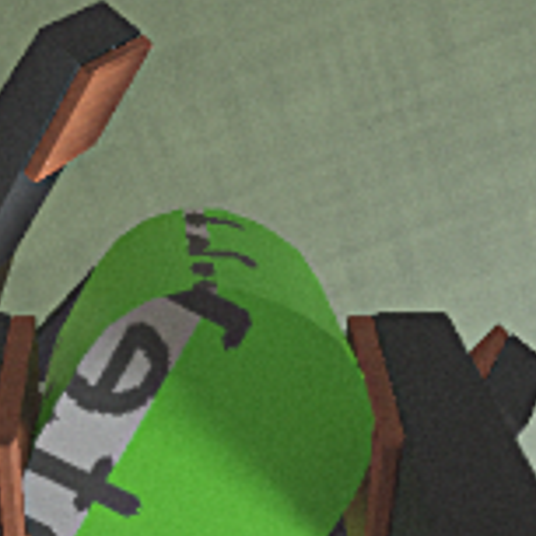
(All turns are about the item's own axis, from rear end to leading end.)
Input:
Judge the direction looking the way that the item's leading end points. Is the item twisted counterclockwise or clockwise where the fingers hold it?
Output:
clockwise

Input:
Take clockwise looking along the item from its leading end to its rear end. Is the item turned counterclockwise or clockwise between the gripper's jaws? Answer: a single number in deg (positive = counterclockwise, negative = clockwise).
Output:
29

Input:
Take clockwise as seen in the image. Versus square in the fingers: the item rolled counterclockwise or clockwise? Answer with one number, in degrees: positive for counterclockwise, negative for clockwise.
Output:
-29

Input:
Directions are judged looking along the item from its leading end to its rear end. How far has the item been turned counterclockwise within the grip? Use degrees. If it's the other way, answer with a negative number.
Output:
29
